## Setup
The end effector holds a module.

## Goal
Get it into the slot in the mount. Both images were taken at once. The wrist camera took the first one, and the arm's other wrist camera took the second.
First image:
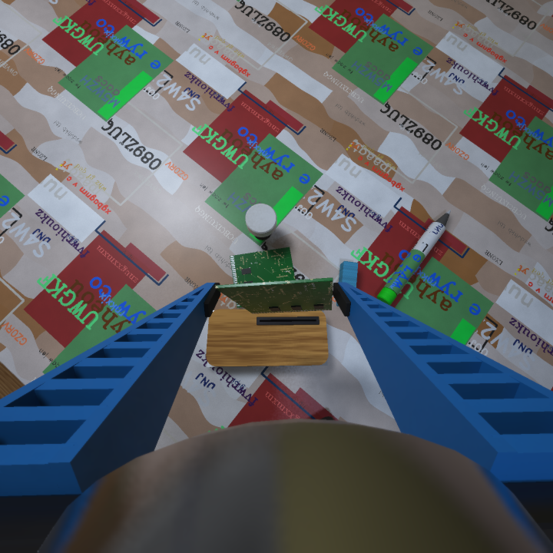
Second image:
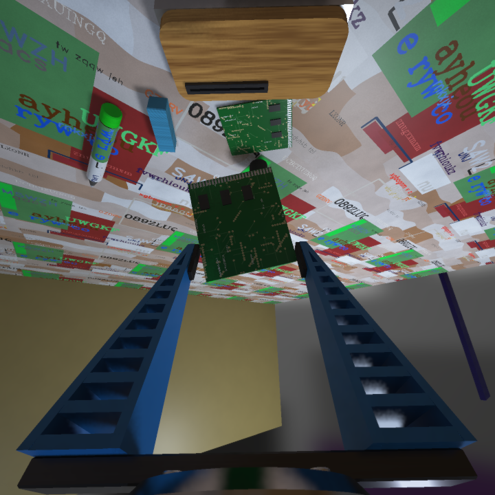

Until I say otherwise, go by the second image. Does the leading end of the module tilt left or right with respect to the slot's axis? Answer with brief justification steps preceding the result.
Leading end at (229, 175)
50 mm back along its center line: (246, 248)
If it were straight, that would be at (229, 250)
The difference has a component of 17.0 px right
At about 1.66 px/mm, that's 17.0 / 1.66 = 10.2 mm
Its rear end leans asin(10.2 / 50) = 12° that way, so its leading end points left
So: Left
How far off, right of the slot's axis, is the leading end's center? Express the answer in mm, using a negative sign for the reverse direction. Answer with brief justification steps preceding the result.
Leading end at (229, 175), slot at (227, 89)
Gap along the axis ≈ 75.1 mm
Pushed straight in, it lands at (229, 82)
Its miss has a component of 2.5 px right
Scale that way ≈ 1.37 px/mm
Offset = 2.5 / 1.37 = 1.8 mm
So: 1.8
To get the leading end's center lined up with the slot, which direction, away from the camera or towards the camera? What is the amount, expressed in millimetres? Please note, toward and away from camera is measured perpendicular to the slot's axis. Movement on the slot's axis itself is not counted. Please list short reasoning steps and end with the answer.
Leading end at (229, 175), slot at (227, 89)
Gap along the axis ≈ 75.1 mm
Pushed straight in, it lands at (229, 82)
Its miss has a component of 7.5 px towards the camera
Scale that way ≈ 1.24 px/mm
Offset = 7.5 / 1.24 = 6.0 mm
So: 6.0 mm away
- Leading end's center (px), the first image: (291, 310)
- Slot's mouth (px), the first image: (288, 320)
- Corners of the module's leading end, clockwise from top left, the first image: (253, 311), (330, 307), (330, 310), (253, 313)
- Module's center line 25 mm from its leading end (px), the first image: (285, 302)
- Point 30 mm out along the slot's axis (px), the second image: (227, 123)
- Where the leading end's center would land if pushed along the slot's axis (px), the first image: (285, 326)
